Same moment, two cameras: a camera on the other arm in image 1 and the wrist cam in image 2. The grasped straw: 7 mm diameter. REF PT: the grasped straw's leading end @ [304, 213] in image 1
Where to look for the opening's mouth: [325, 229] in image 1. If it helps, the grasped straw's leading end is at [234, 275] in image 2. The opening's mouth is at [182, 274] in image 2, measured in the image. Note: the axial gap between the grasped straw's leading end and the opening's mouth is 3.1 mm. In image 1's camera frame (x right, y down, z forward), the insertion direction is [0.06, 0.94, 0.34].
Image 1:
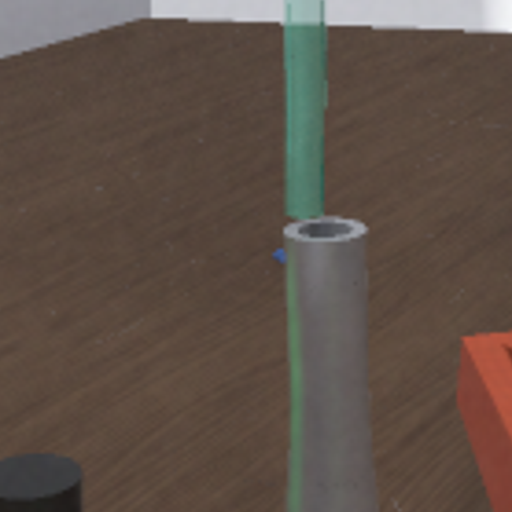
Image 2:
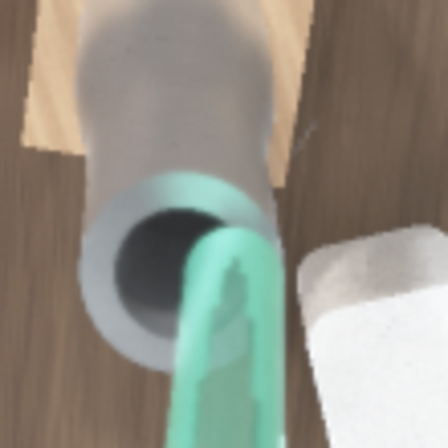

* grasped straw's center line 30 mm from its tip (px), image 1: [305, 49]
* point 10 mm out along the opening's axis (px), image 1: [323, 176]
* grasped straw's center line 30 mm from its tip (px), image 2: [227, 400]
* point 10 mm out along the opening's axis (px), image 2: [184, 312]
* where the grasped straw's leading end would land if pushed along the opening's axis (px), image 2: [233, 264]
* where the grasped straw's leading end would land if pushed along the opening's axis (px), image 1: [304, 229]
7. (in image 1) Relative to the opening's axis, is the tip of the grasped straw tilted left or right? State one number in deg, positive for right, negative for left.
-2
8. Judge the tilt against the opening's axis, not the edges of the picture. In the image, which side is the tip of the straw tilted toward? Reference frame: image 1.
Left
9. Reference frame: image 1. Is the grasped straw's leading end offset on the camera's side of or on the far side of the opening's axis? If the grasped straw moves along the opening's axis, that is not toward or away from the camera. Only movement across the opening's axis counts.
far side
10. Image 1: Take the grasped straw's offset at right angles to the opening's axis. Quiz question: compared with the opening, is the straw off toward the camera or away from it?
Away from it
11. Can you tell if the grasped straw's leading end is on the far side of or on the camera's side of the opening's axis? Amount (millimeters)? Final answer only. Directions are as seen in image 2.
camera's side, 0.5 mm
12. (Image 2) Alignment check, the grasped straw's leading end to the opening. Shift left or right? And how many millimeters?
left, 3.7 mm
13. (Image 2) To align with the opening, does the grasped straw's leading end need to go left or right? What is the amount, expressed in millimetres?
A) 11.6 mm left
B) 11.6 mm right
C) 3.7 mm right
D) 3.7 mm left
D
